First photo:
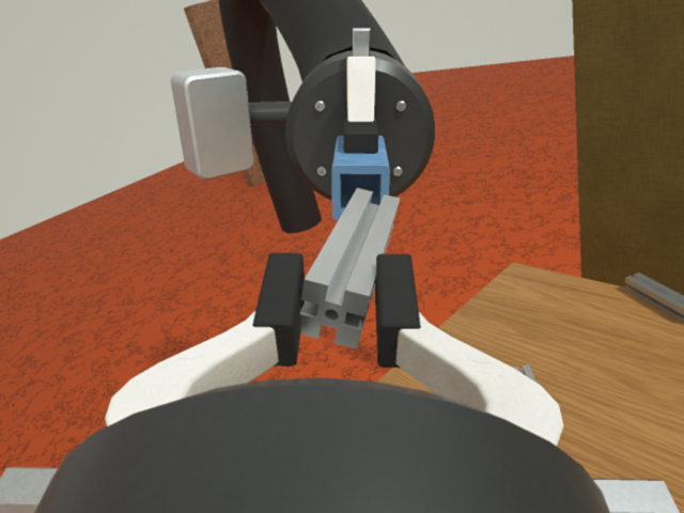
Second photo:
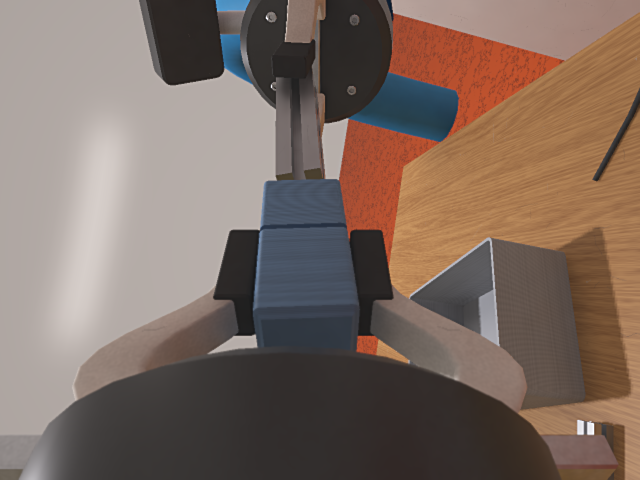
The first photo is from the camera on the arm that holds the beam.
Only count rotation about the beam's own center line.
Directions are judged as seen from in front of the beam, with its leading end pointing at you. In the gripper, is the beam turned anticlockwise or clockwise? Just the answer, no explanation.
anticlockwise
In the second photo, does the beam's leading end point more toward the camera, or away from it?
toward
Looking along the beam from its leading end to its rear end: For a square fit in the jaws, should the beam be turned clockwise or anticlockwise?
clockwise
